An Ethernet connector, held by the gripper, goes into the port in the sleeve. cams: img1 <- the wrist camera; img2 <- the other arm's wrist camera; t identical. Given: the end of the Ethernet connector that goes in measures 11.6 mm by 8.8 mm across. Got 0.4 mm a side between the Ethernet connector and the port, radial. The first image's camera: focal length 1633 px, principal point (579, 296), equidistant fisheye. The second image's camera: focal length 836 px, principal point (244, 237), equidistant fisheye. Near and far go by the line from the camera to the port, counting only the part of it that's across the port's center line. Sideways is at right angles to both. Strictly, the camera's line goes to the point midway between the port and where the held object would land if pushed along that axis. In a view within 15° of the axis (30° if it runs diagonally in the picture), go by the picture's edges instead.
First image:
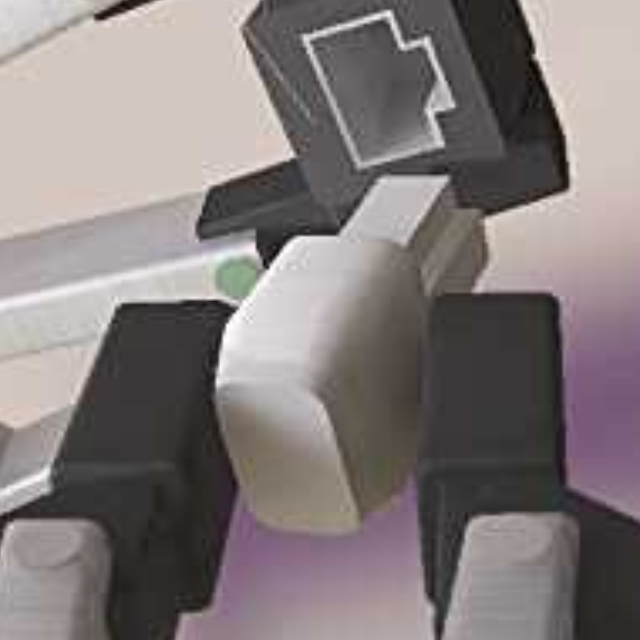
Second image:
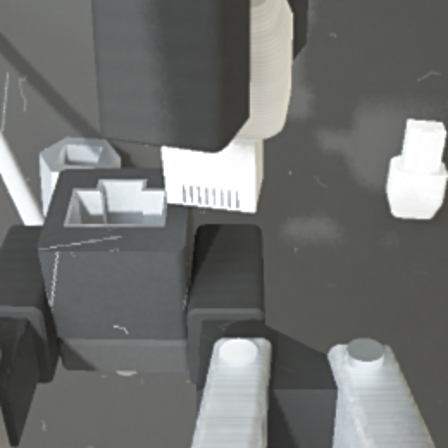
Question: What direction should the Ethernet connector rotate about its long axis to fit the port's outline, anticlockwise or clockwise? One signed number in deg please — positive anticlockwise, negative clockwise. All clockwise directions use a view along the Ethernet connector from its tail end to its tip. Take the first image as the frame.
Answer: 10
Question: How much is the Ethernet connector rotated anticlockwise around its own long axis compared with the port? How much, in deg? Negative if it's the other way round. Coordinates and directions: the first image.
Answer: -10
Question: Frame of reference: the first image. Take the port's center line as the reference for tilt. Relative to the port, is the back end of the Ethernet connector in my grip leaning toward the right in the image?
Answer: No
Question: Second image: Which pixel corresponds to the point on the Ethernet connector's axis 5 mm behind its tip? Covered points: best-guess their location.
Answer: (214, 163)
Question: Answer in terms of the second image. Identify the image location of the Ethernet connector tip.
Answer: (216, 190)
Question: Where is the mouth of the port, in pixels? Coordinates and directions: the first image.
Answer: (373, 91)
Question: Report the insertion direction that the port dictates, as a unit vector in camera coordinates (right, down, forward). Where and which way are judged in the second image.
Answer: [0.00, 0.77, 0.63]
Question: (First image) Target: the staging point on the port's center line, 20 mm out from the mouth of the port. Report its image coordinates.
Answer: (321, 201)
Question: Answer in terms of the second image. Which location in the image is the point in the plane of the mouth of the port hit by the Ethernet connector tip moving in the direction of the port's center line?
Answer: (216, 204)
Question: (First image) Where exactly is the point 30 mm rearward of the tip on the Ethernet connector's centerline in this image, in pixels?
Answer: (297, 440)
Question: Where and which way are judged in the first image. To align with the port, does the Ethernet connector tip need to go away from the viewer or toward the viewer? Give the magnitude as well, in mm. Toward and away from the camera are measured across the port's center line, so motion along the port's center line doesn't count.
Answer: Toward, 9.8 mm
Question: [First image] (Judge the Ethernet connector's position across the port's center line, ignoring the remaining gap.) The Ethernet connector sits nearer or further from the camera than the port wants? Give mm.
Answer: Further, 9.8 mm.
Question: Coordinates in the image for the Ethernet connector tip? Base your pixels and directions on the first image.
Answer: (428, 232)
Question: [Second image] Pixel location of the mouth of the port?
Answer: (117, 207)
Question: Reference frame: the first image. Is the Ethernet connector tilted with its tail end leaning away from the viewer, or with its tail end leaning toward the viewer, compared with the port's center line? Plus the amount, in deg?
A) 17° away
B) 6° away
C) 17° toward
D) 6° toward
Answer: B
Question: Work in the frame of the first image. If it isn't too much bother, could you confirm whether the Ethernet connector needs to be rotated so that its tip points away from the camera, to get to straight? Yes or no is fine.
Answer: Yes
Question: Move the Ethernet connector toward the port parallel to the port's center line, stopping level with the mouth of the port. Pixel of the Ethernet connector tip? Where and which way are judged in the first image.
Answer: (433, 219)
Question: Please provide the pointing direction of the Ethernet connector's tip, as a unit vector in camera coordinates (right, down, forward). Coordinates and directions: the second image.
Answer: [0.01, 0.65, 0.76]
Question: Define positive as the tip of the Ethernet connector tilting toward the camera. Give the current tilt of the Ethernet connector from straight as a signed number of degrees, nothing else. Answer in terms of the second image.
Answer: -10
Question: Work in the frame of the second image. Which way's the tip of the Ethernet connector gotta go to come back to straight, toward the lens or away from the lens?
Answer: Toward
